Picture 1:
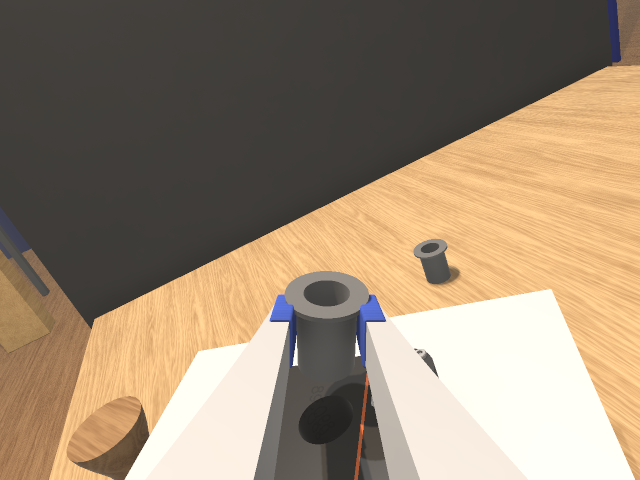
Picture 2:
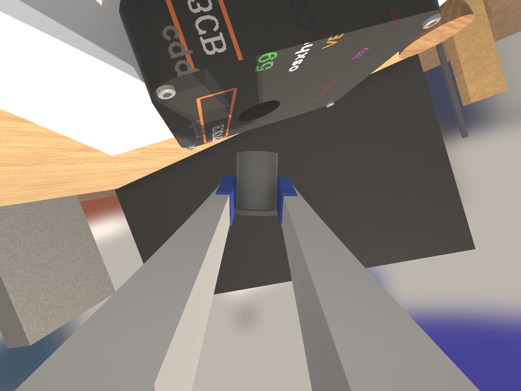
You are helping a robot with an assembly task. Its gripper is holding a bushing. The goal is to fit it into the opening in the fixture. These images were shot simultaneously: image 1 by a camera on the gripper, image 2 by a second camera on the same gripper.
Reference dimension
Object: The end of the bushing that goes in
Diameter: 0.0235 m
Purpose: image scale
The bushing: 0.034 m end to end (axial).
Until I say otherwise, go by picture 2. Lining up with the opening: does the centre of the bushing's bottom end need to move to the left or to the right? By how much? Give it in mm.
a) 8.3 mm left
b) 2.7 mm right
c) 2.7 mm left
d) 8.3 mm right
d

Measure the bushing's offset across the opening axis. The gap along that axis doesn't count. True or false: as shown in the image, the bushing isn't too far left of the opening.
False

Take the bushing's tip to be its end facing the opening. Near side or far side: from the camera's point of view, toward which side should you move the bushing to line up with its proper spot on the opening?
Near side

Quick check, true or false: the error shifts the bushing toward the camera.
False

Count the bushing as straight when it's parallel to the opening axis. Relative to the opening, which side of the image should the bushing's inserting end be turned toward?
Left

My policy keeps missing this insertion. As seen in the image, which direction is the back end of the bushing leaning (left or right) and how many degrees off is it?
Left, 20 degrees

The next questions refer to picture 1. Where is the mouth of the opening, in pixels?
(325, 418)

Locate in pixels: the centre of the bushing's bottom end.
(326, 361)

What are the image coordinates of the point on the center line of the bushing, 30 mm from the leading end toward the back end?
(326, 301)

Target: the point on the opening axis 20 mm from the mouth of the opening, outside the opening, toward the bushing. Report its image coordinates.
(307, 384)

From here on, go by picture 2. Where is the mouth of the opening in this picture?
(258, 111)

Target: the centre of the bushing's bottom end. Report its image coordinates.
(257, 154)

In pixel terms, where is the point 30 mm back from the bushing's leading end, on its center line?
(256, 205)

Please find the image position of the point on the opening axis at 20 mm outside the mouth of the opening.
(271, 147)

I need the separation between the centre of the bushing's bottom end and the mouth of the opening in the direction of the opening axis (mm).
19.4 mm

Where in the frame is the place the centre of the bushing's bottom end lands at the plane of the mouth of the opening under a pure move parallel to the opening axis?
(246, 121)

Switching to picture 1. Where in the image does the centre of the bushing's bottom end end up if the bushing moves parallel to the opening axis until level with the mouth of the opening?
(341, 394)

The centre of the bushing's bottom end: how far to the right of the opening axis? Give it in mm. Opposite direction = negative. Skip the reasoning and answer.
10.5

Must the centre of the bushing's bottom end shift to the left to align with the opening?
Yes
